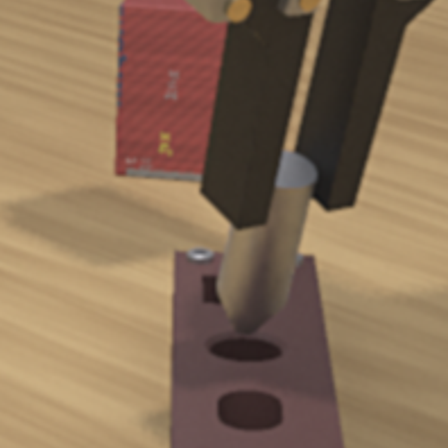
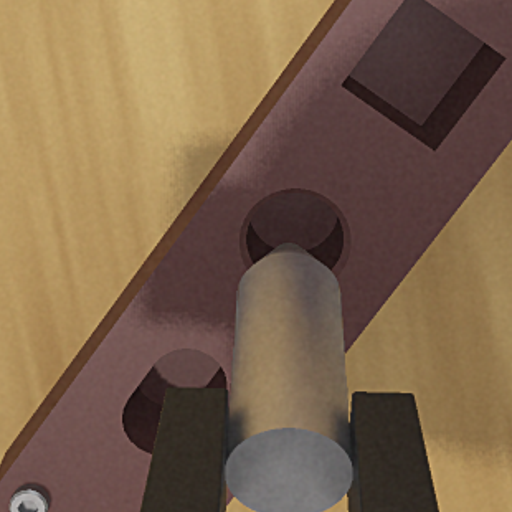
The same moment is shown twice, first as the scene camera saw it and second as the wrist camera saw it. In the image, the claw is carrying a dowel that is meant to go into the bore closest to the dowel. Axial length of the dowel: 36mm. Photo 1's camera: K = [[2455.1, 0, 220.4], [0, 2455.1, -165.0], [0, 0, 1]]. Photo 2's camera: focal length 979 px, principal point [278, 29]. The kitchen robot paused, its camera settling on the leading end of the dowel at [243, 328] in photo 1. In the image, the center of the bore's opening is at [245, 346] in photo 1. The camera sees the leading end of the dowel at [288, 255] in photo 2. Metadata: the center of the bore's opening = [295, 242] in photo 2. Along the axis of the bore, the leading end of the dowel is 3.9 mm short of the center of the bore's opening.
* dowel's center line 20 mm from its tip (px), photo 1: [264, 239]
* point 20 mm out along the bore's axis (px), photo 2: [298, 305]
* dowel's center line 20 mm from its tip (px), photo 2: [288, 363]
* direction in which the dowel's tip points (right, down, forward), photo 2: [0.01, -0.44, 0.90]
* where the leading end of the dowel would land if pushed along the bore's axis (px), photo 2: [288, 244]
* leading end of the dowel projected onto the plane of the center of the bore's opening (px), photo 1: [243, 347]
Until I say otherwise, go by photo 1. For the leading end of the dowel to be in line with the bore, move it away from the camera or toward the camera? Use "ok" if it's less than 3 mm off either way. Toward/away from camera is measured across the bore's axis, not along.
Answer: ok
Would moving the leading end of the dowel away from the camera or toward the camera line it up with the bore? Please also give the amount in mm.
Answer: 1 mm away
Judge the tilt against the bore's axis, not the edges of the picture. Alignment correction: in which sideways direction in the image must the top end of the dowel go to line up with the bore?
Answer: Left
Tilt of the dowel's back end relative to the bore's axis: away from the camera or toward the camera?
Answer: toward
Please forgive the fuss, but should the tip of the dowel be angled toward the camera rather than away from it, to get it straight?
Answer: Yes
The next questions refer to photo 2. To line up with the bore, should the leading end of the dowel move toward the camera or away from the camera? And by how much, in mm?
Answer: 0 mm
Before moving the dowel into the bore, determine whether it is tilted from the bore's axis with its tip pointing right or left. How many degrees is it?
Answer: 1° right
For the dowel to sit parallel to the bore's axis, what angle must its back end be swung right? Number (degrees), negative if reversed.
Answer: 1
